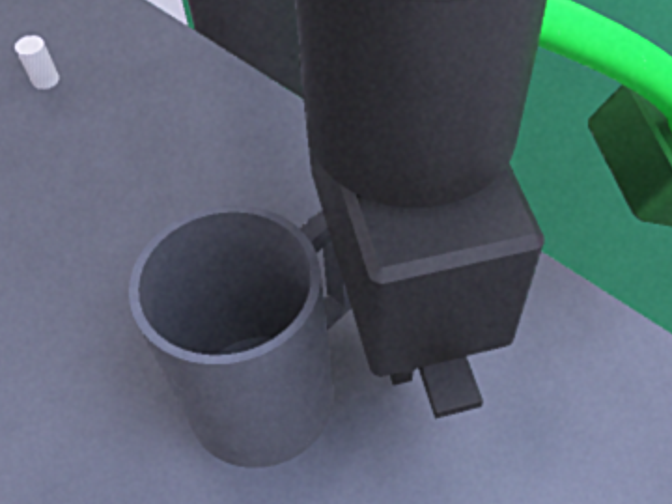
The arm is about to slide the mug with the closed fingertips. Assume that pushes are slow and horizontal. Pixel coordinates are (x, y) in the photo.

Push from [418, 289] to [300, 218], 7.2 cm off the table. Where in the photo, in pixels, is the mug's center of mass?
[258, 343]

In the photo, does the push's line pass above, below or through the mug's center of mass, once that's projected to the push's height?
Above it

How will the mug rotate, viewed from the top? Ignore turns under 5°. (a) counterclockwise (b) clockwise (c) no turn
a
